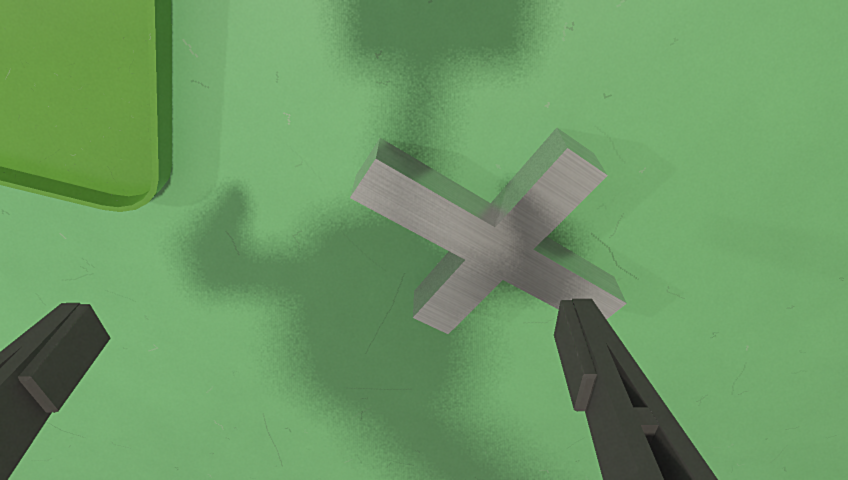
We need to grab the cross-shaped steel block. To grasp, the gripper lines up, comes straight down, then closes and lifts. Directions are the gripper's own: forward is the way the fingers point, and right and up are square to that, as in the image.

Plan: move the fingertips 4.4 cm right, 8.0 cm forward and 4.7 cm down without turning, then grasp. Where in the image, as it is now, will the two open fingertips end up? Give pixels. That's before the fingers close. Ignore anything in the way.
[381, 254] and [611, 251]

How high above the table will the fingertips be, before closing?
0.8 cm

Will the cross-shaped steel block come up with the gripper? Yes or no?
Yes

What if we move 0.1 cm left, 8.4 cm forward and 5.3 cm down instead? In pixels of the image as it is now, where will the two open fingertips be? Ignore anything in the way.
[270, 259] and [489, 257]

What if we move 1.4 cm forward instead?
[138, 273] and [542, 269]

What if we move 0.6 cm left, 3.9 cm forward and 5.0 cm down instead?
[217, 340] and [490, 338]

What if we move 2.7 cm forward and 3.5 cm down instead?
[207, 336] and [518, 334]

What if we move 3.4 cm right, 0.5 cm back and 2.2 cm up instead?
[236, 241] and [806, 235]

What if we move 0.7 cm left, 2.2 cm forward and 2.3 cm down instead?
[161, 318] and [498, 316]
